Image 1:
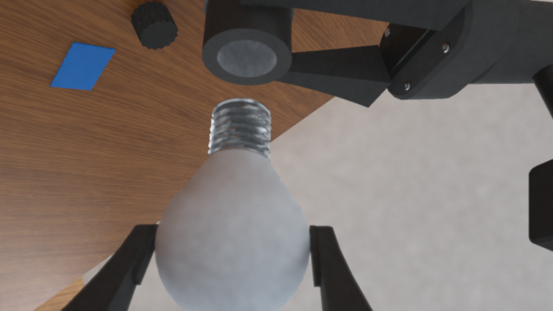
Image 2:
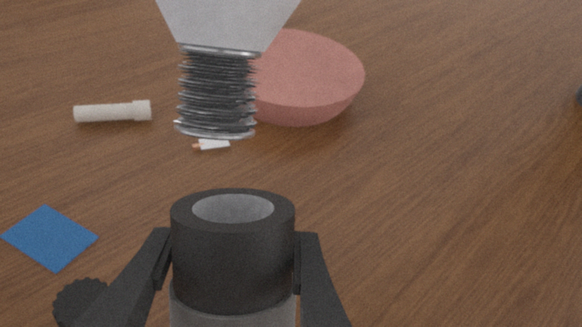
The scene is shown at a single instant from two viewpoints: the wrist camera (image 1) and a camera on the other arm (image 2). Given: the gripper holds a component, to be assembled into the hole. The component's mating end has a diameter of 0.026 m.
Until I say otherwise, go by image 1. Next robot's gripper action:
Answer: Tilt the component's tail end 5 degrees away from the camera, pivoting on its leading end. Shift the component 1 mm right and 6 mm towards the camera. Then guide it straight in.
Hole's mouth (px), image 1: (247, 59)
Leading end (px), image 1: (241, 113)
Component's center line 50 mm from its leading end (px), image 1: (235, 221)
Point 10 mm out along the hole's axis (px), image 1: (246, 78)
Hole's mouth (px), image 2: (233, 207)
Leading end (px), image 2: (215, 132)
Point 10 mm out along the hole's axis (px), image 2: (233, 178)
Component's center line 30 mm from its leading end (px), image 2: (222, 33)
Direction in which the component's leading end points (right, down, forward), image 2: [-0.11, 0.97, 0.24]
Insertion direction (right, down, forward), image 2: [-0.03, 0.96, 0.27]
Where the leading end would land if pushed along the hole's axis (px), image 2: (215, 206)
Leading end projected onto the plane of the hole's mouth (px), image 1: (244, 67)
